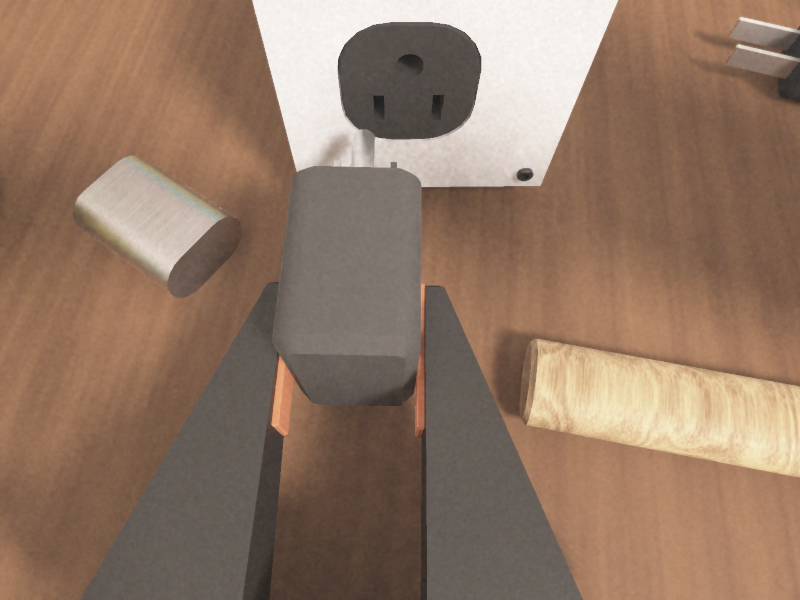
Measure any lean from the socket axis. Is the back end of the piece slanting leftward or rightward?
It slants leftward.
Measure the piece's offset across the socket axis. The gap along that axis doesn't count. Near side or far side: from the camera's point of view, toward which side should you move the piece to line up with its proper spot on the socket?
Near side
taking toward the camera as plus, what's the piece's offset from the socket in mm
-11.6 mm
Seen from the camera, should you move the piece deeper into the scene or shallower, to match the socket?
Shallower
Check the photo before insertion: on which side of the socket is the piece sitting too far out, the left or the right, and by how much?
The left, 9.6 mm
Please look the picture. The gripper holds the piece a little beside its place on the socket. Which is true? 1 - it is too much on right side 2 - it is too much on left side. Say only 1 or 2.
2
